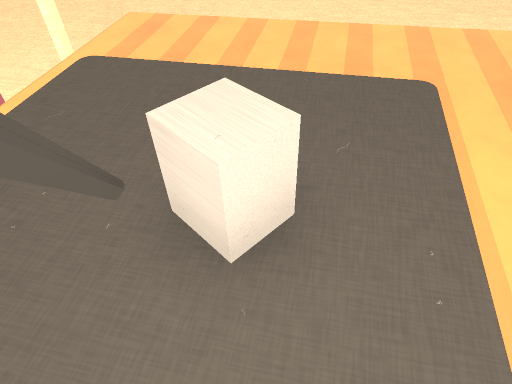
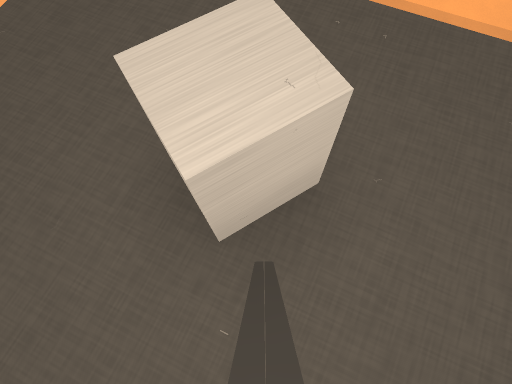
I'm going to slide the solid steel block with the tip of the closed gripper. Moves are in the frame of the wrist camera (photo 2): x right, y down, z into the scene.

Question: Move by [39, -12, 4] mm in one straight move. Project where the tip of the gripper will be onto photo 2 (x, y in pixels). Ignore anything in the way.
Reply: [391, 227]

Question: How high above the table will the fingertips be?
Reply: 36 mm

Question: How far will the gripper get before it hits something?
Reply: All the way
